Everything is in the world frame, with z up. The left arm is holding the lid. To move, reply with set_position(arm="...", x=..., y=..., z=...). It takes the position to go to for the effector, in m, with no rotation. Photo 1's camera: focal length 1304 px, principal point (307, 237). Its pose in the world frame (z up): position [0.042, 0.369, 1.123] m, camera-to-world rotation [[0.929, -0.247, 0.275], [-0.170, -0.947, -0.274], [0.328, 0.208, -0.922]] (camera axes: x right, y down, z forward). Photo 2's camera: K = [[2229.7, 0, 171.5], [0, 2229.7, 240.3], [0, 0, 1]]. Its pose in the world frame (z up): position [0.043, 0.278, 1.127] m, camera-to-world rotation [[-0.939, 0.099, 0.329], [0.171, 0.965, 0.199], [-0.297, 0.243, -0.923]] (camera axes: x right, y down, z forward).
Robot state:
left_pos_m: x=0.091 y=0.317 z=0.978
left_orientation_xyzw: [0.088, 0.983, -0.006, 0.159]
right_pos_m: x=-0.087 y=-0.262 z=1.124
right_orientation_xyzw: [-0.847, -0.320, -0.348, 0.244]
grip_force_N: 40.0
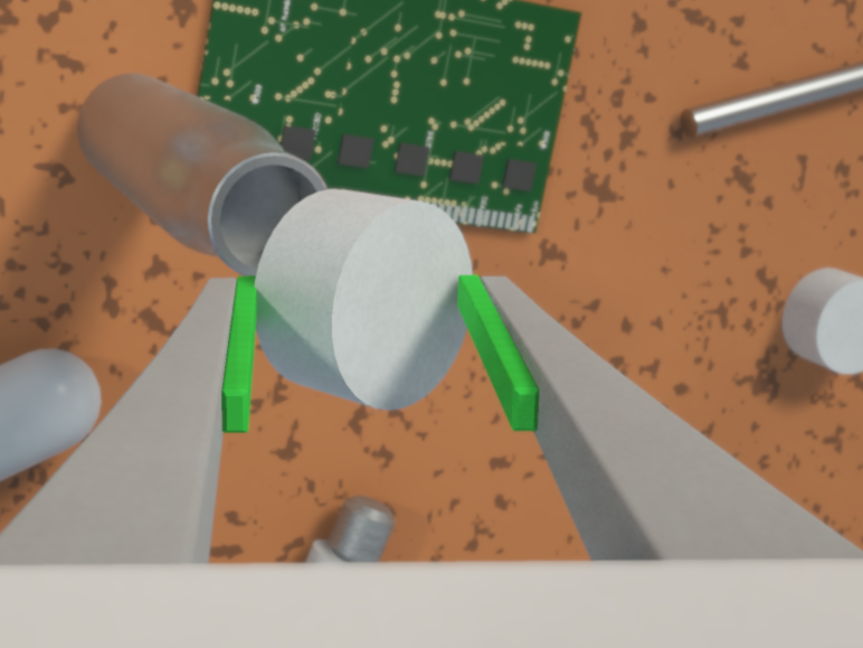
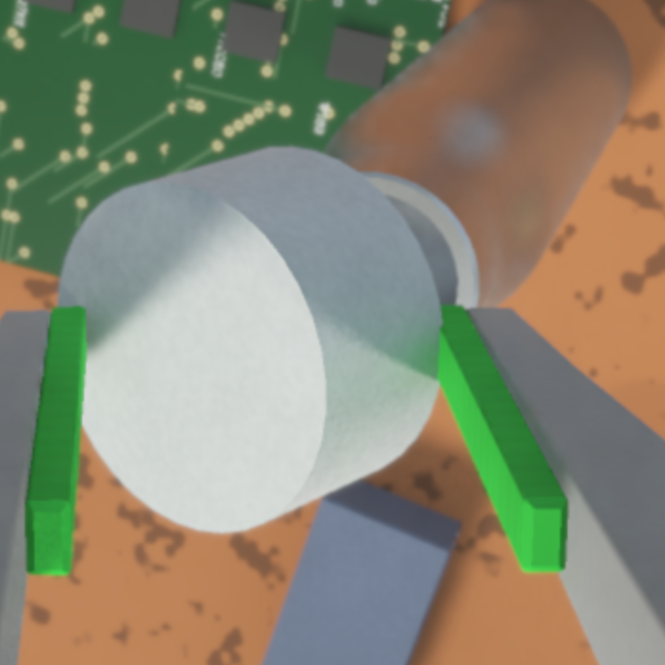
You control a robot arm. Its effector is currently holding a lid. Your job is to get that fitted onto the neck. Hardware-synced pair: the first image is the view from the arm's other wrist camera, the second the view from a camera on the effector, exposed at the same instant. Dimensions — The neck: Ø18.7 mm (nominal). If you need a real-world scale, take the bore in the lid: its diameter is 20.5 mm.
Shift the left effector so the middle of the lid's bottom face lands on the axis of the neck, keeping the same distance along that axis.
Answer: set_position(arm="left", x=0.092, y=0.321, z=0.978)
